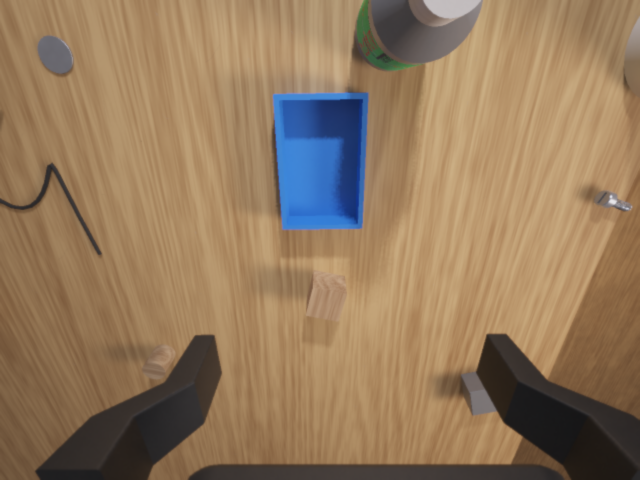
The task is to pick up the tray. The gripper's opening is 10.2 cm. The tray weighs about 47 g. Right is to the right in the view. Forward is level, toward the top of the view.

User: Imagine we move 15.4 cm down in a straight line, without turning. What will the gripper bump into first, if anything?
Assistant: Nothing
